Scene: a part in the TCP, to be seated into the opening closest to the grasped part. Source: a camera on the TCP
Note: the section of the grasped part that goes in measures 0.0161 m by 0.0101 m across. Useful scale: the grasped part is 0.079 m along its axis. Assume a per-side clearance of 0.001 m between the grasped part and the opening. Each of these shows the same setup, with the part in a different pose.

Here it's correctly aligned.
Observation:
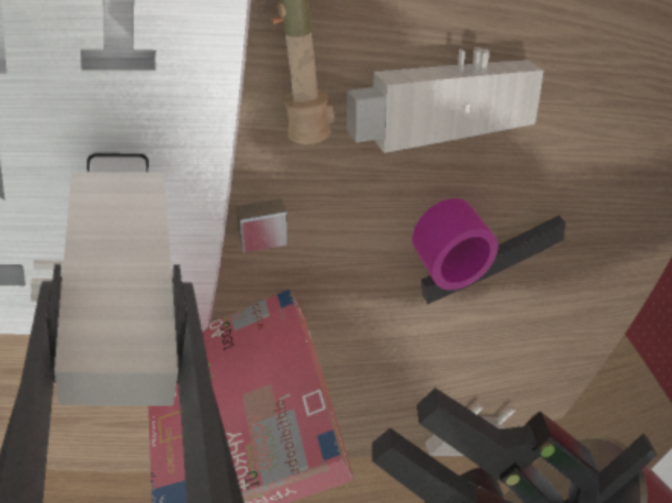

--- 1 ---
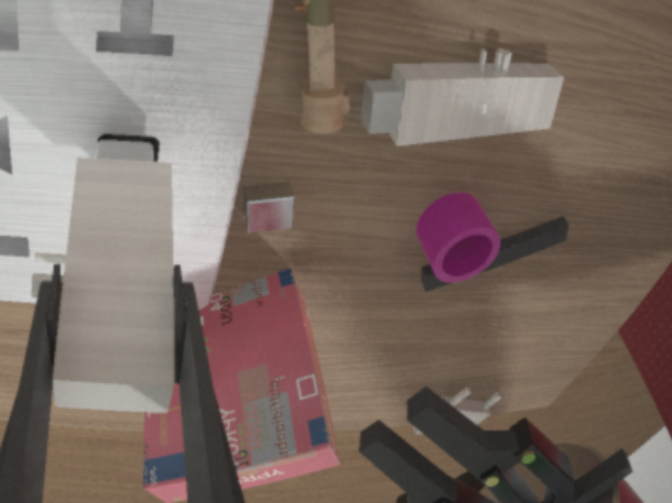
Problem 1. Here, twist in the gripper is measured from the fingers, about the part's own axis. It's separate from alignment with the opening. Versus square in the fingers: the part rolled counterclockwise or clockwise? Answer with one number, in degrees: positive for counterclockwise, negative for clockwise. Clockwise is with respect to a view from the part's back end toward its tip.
-2
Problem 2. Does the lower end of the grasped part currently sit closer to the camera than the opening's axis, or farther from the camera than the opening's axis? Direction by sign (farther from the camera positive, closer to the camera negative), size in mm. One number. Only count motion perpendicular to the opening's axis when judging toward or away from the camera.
0.0
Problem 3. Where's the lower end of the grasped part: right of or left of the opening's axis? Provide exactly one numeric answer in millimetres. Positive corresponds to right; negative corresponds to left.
-1.0
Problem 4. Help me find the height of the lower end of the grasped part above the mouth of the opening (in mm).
1.4 mm

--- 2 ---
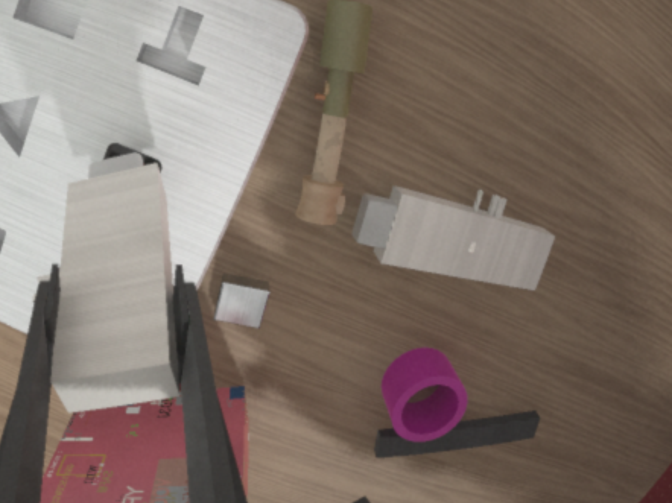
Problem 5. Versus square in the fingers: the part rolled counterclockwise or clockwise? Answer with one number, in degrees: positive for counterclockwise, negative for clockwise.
15
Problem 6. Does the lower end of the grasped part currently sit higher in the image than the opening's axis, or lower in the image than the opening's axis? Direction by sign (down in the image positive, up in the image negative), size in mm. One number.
-0.9
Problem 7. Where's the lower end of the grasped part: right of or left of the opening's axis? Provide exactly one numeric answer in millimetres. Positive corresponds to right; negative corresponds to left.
-2.3
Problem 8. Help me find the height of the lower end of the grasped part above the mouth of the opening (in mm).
8.1 mm
